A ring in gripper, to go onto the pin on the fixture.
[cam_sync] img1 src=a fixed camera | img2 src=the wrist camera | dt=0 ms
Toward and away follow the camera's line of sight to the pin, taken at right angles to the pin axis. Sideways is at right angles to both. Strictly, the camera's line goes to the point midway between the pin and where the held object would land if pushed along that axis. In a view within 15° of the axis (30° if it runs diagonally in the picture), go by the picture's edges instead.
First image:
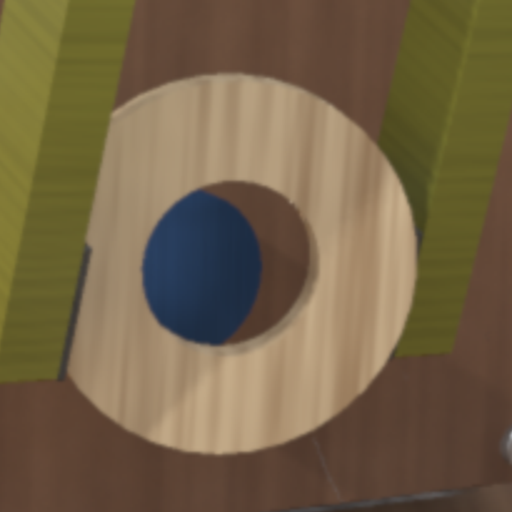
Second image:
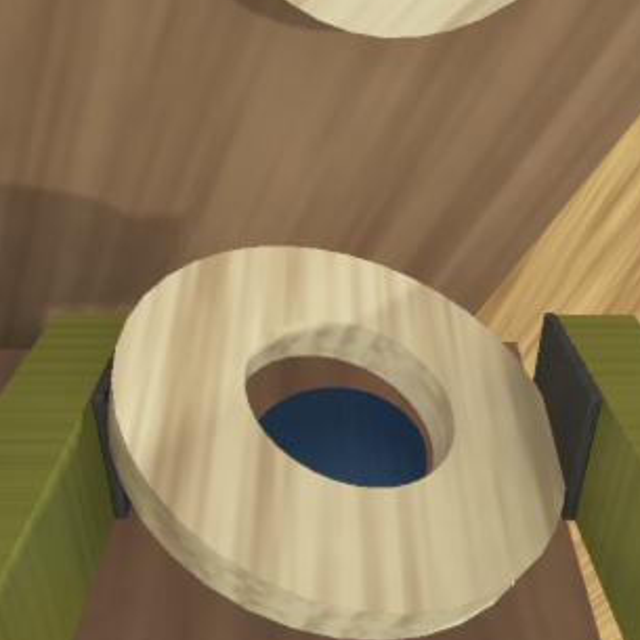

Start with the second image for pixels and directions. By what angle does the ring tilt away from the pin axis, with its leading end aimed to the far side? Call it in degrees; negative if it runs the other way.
-1

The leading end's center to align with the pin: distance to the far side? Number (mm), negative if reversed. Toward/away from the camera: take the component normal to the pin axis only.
3.9

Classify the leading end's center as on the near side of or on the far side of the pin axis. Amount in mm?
3.9 mm to the near side

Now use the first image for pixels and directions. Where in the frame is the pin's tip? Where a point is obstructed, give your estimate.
[186, 275]

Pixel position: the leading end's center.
[222, 259]

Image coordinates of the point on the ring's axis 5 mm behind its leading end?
[230, 267]

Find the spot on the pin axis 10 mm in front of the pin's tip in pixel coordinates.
[222, 292]

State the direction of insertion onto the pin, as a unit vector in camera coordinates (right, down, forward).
[-0.60, -0.18, 0.78]

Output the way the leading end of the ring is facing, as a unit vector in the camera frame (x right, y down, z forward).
[-0.35, -0.19, 0.92]

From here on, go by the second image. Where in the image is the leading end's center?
[335, 431]

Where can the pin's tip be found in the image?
[335, 453]

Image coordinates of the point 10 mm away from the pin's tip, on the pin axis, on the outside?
[338, 396]

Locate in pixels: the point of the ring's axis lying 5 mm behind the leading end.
[350, 400]

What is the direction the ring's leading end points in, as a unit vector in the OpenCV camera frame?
[-0.28, 0.63, 0.72]

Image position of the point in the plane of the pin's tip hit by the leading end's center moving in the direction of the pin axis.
[334, 480]

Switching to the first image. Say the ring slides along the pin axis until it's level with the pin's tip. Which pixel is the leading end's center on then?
[189, 245]
